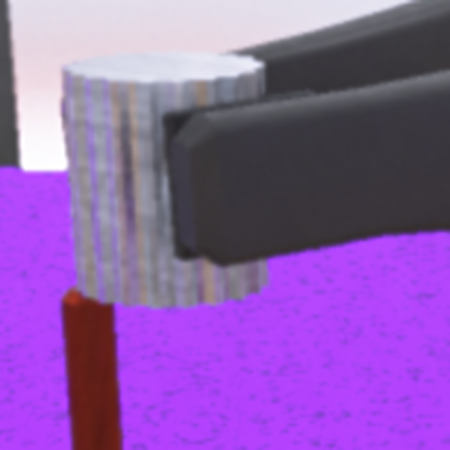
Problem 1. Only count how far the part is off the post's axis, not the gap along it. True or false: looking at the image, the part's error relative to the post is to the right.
True
